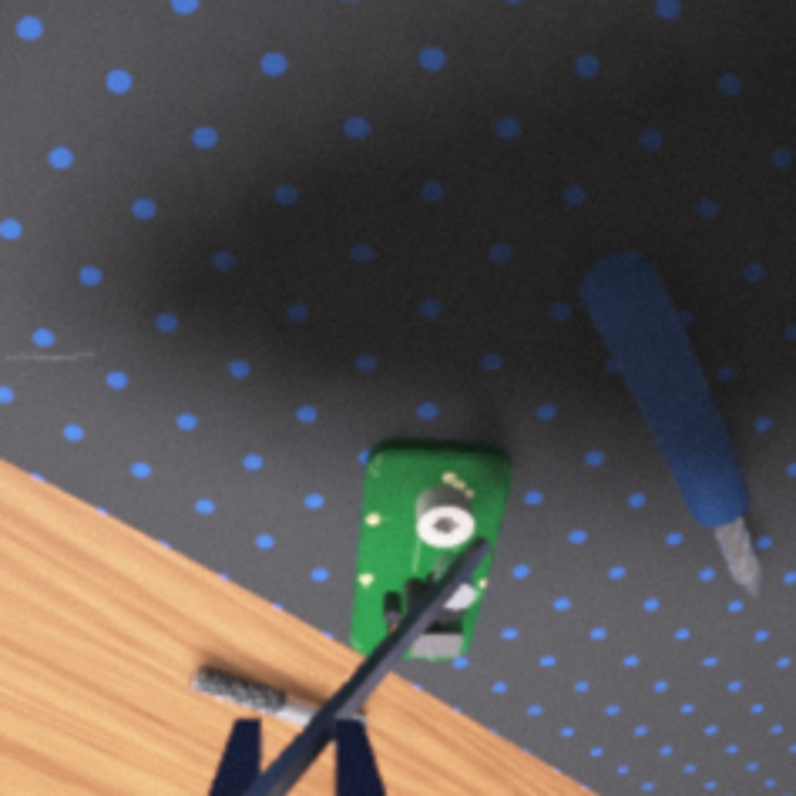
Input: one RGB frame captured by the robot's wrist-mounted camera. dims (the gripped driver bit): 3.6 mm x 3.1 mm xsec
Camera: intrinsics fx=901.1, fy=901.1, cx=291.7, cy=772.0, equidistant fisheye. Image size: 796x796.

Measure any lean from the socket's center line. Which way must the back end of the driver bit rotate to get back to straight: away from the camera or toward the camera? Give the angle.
Away from the camera, 28°
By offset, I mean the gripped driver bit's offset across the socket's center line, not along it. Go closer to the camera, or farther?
Farther.
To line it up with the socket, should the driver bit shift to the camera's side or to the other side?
the other side
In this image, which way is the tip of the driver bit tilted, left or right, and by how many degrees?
Right, 20 degrees
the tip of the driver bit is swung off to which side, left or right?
right
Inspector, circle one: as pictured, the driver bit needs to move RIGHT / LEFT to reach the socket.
Left
